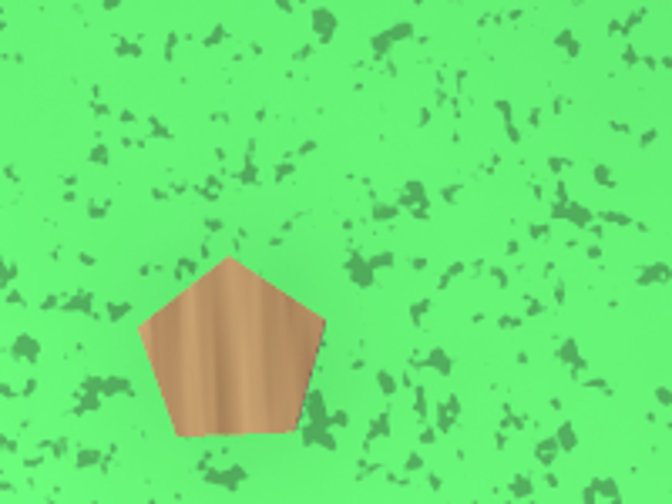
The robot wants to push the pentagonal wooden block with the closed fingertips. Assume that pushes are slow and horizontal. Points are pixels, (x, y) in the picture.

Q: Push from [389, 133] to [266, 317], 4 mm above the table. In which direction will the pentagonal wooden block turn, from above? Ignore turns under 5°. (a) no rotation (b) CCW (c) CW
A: a

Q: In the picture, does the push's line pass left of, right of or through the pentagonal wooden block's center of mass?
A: Through it

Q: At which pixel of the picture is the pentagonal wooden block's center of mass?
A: [235, 356]

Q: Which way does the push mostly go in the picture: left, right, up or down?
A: down
